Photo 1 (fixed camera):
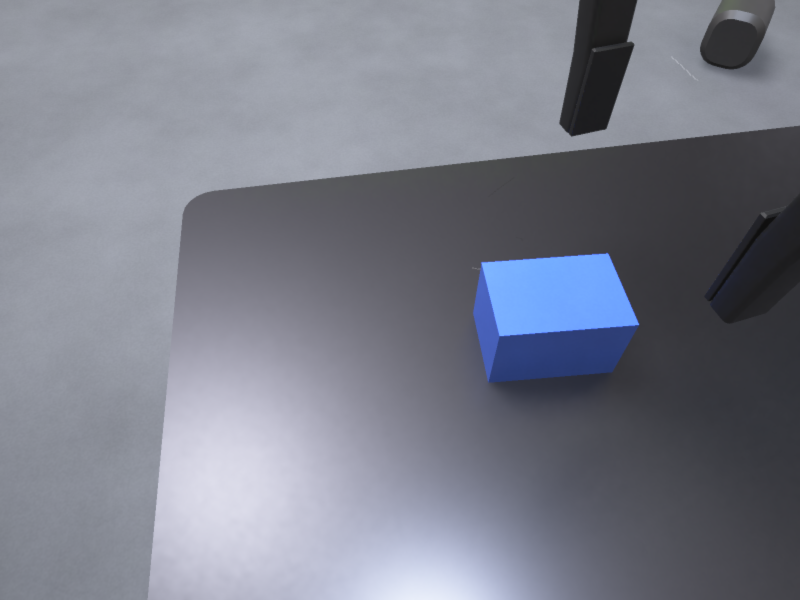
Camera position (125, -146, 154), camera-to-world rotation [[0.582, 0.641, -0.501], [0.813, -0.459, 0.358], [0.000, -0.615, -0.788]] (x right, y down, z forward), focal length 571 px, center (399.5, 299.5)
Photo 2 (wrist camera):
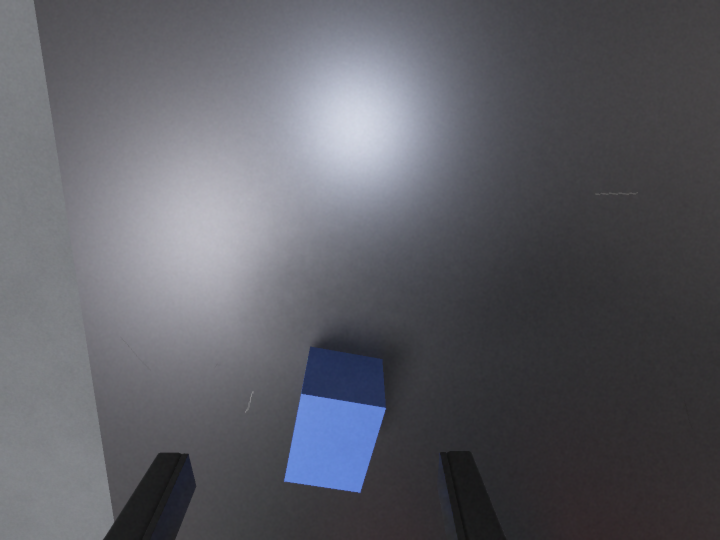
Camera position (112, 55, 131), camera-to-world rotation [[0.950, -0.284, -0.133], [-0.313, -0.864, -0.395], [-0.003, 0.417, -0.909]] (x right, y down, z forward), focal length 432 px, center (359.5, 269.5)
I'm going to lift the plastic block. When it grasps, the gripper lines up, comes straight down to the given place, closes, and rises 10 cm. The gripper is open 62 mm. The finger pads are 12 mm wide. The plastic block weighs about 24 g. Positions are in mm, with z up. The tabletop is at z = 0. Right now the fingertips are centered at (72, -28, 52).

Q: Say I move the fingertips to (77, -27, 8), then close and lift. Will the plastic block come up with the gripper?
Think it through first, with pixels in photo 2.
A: Open fingertips: (248, 357) and (428, 356)
Their height above the table: 8 mm
Way in: clear.
The fingers overlap it by 18 mm from their tips.
They meet a corner or a slope.
That's too steep for friction to hold.
Answer: No.
